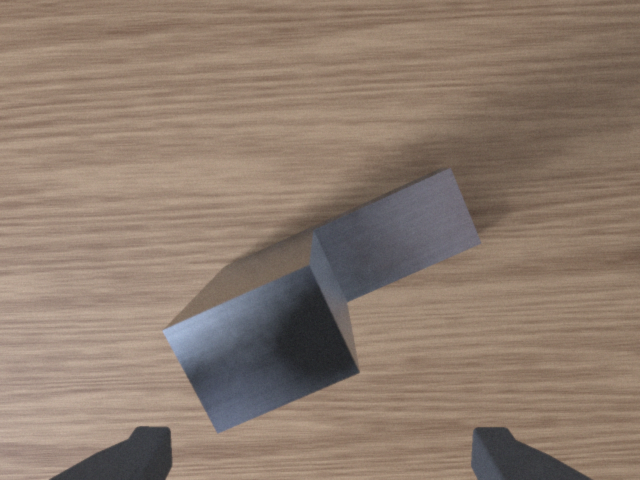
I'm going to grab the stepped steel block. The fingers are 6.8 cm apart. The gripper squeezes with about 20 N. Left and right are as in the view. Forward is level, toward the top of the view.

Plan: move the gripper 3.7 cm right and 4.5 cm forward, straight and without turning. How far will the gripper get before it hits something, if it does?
About 1.5 cm
